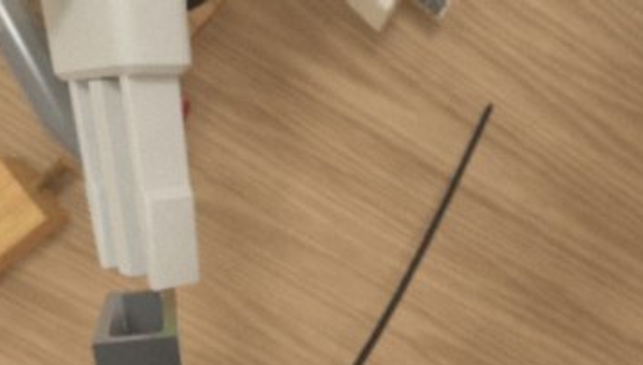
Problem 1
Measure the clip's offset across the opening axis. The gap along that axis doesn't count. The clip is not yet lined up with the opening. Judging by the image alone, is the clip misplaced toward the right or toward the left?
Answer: Toward the right

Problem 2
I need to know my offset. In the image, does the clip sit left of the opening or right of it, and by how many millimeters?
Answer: Right of it, 2.6 mm

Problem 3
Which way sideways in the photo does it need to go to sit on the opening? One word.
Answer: left
